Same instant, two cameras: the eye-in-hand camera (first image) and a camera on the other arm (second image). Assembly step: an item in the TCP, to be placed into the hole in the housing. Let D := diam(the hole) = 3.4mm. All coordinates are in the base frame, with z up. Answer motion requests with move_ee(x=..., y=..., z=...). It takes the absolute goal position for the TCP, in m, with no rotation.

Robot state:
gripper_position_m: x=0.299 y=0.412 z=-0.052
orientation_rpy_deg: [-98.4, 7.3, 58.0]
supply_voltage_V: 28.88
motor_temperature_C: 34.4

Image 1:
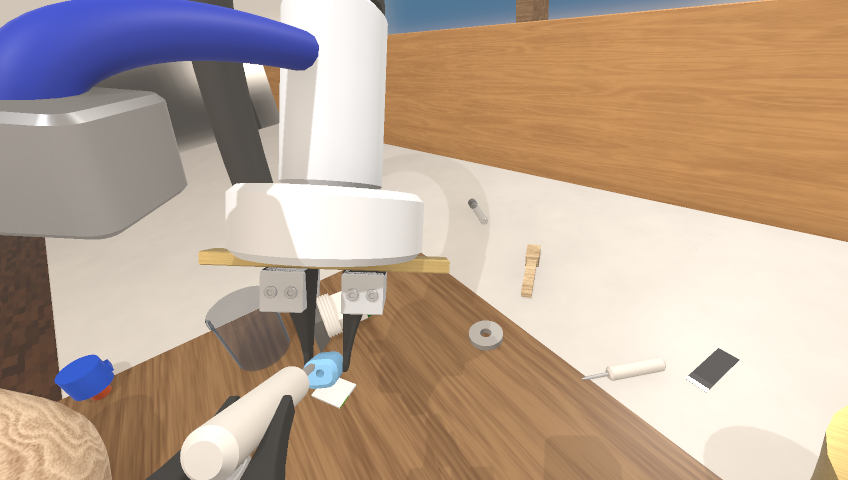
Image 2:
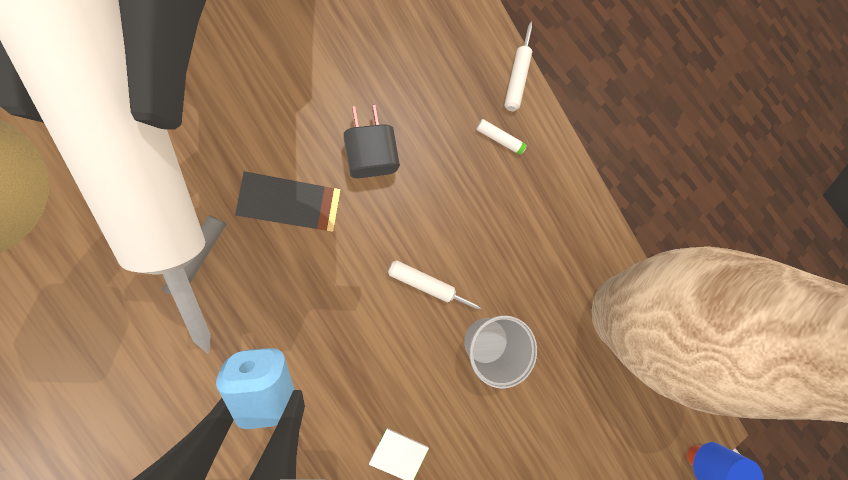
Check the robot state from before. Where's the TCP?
x=0.299 y=0.412 z=-0.052
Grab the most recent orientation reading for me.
[-98.4, 7.3, 58.0]
